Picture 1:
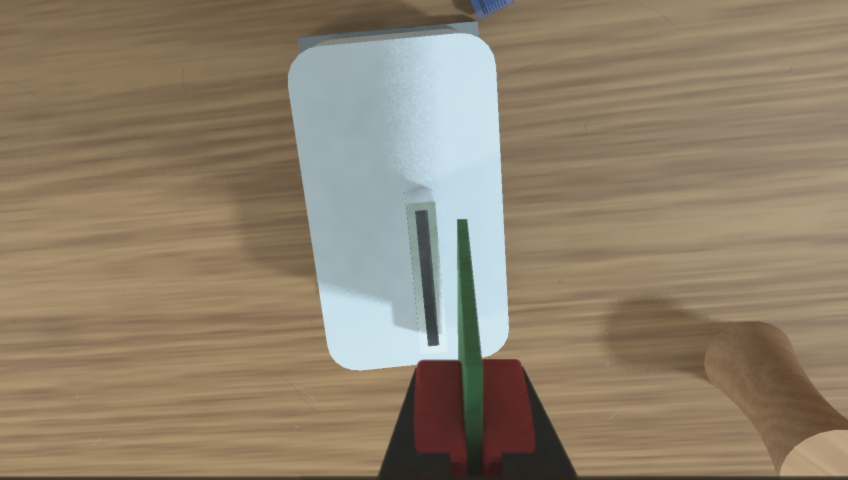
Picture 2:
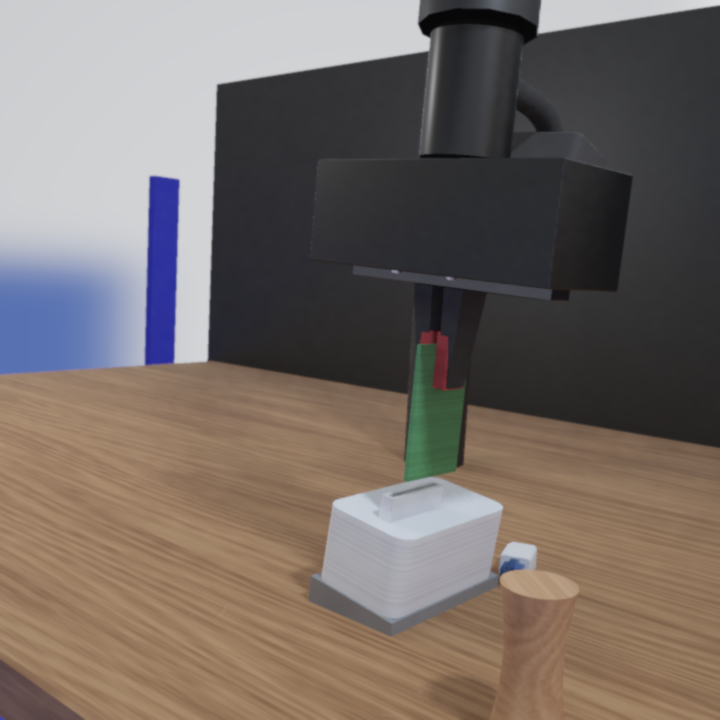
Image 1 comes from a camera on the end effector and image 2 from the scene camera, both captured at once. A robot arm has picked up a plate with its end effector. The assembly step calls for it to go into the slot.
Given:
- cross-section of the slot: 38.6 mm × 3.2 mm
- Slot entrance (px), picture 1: (427, 280)
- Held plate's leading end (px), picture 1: (462, 291)
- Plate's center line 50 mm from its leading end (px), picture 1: (469, 408)
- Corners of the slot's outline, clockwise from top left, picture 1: (414, 211), (427, 209), (439, 345), (427, 346)
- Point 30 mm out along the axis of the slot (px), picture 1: (435, 333)
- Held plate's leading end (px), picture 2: (430, 476)
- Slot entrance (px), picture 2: (414, 489)
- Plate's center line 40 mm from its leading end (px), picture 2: (438, 398)
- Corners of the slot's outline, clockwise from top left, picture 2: (387, 495), (434, 482), (438, 484), (392, 497)
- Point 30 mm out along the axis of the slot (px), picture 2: (424, 434)
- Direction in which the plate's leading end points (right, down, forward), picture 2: [-0.09, 0.99, 0.15]
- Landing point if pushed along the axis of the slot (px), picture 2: (427, 495)
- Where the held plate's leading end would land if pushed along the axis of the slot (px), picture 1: (458, 276)
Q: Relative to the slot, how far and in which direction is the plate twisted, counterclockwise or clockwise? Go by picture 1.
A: It's twisted 4° clockwise.
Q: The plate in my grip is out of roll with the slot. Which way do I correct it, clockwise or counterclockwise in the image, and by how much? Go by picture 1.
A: Counterclockwise, by 4°.
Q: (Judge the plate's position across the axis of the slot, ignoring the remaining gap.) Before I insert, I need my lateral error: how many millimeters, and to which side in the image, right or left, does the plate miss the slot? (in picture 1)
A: 8 mm, right
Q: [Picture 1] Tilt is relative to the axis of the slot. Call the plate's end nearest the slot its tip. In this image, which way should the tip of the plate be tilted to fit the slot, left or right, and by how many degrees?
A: Left, 5 degrees
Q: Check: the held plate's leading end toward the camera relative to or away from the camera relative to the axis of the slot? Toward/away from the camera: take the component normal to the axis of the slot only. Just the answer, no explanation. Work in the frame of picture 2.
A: Toward
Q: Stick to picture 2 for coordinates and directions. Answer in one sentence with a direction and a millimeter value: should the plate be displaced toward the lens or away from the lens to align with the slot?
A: It should be displaced 4 mm away from the lens.
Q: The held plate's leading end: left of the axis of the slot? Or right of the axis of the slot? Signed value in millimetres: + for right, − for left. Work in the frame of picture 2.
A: 7
